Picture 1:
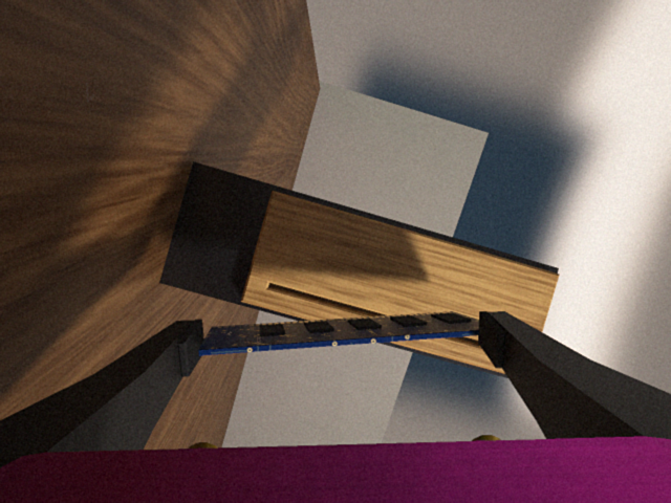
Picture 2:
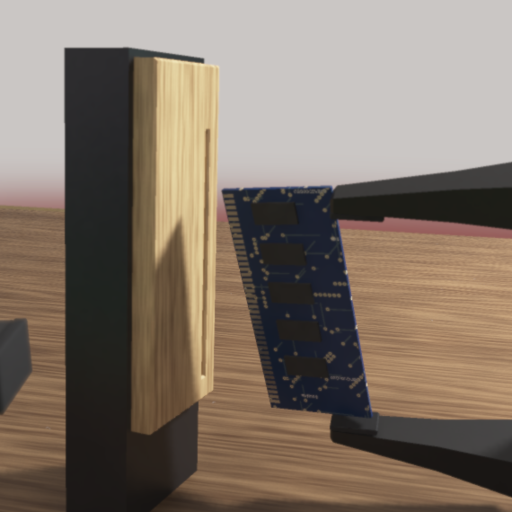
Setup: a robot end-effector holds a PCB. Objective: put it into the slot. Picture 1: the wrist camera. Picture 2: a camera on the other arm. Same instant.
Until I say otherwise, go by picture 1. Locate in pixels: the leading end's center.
[336, 320]
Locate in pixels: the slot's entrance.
[377, 315]
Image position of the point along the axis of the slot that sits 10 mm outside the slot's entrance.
[381, 320]
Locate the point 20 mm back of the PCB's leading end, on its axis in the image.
[348, 330]
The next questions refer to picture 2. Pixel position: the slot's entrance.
[205, 255]
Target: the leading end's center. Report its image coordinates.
[248, 303]
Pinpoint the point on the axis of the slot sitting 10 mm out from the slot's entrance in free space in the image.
[232, 258]
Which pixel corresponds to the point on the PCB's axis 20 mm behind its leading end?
[302, 306]
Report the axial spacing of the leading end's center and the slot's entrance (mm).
14.4
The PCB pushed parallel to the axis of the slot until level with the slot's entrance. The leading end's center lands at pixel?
[209, 298]
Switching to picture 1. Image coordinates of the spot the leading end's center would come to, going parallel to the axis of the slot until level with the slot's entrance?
[334, 313]
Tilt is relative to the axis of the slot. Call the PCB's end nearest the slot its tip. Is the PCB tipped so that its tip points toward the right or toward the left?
Its tip points toward the left.
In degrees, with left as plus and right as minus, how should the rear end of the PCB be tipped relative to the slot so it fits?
+6°
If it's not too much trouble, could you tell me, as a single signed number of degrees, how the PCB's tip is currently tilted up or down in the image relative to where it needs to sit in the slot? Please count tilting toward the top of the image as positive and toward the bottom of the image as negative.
-2°
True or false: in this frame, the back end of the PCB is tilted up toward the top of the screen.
True
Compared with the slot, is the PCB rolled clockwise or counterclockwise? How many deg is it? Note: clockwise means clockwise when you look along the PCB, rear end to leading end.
18 degrees counterclockwise
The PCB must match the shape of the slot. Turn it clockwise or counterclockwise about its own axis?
Clockwise
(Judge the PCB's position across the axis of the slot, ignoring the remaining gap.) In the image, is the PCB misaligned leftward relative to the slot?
Yes
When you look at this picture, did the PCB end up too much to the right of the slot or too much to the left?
left
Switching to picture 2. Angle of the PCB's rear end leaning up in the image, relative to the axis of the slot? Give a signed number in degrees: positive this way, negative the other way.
4
